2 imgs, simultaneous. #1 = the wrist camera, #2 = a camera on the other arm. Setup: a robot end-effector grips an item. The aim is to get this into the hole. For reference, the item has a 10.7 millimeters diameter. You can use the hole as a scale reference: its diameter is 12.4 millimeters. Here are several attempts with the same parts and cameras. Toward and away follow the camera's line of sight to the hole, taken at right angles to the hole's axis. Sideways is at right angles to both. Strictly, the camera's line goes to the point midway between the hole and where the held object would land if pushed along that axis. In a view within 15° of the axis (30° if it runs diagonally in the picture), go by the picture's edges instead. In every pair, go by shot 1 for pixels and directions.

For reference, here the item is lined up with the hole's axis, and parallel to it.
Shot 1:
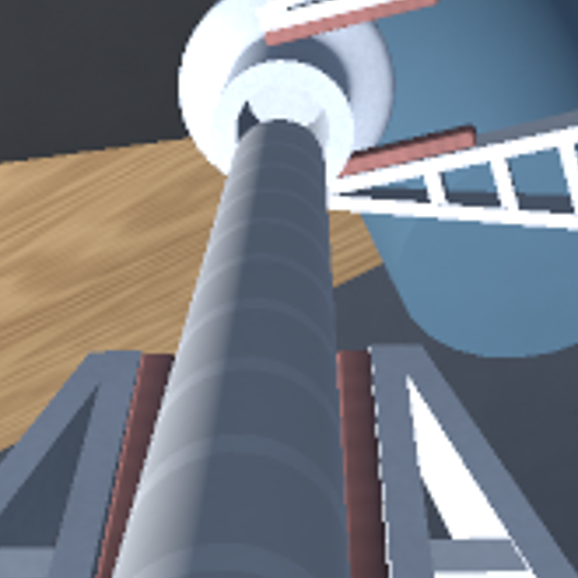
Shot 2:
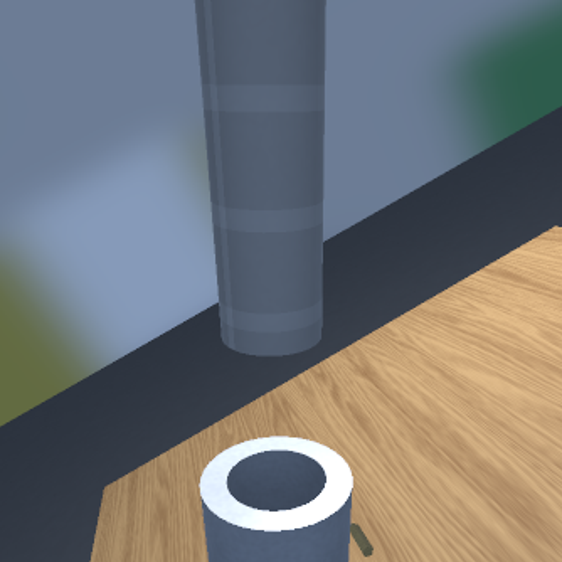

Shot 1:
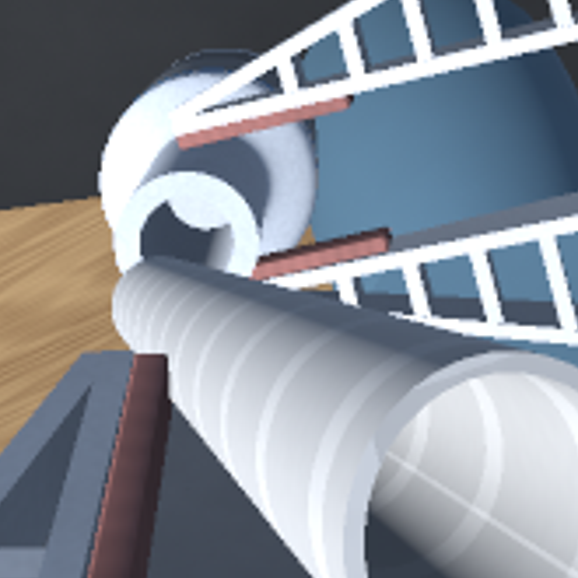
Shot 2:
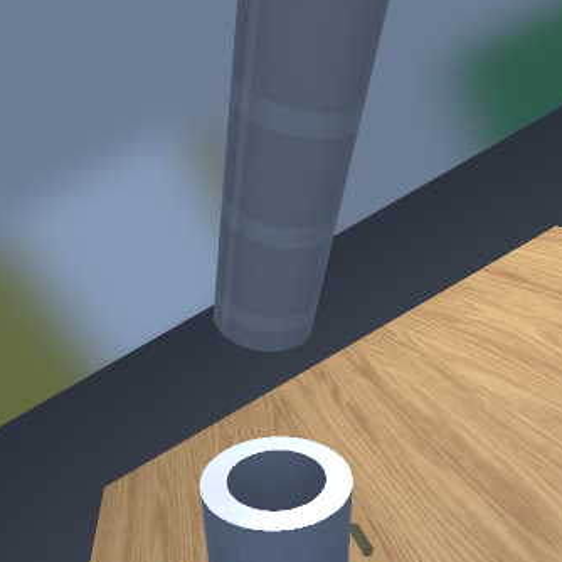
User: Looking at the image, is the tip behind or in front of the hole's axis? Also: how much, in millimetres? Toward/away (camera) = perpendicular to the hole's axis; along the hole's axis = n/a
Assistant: behind, 2 mm

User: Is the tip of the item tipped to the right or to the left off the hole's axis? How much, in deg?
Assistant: left, 7°
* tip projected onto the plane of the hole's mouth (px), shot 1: [179, 252]
